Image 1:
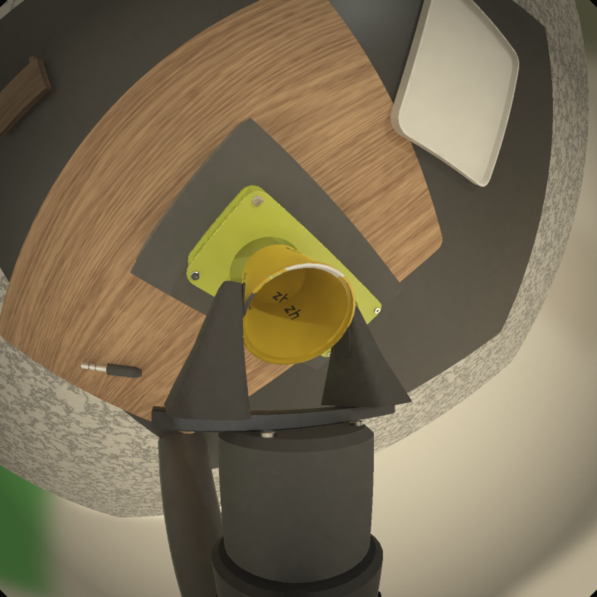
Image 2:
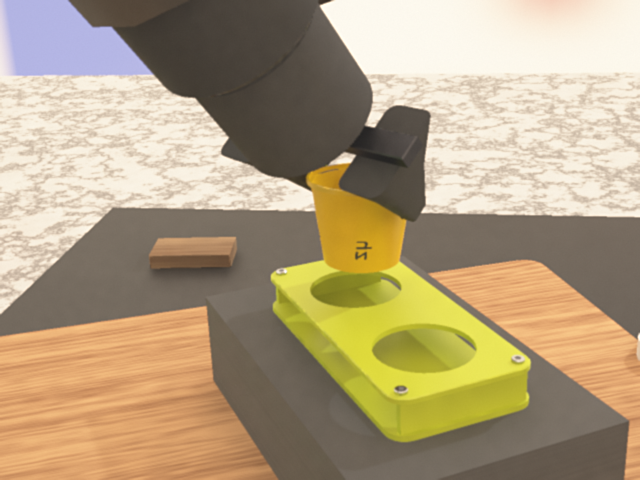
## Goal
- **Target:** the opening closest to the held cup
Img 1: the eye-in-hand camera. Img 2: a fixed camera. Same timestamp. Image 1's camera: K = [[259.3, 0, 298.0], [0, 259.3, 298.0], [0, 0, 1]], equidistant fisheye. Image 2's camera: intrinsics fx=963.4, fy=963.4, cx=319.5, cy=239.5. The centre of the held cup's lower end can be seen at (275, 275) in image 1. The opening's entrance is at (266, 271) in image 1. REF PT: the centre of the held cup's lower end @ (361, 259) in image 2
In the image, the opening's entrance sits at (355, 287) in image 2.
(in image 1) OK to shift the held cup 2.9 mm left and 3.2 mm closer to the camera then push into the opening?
Not yet. That move goes the wrong way. Swing the held cup's tail end 2.4° farther from the camera, pivoting on its leading end. Shift the held cup 2.9 mm left and 3.2 mm farther from the camera. Then guide it straight in.
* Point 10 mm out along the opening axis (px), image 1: (271, 281)
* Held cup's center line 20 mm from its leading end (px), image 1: (287, 296)
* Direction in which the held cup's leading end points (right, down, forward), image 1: [-0.33, -0.51, 0.79]
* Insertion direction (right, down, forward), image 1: [-0.32, -0.55, 0.77]
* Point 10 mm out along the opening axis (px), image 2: (355, 266)
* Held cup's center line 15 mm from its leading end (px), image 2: (361, 226)
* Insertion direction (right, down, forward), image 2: [0.04, 0.93, 0.37]
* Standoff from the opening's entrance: 12.1 mm
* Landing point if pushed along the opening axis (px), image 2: (362, 284)
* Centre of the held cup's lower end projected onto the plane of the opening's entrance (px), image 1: (269, 264)
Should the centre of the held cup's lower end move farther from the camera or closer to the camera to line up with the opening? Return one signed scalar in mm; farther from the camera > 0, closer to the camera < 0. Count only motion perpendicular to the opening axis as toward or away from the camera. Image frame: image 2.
-3.2
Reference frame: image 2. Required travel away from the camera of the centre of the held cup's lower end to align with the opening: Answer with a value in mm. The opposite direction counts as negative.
-3.2
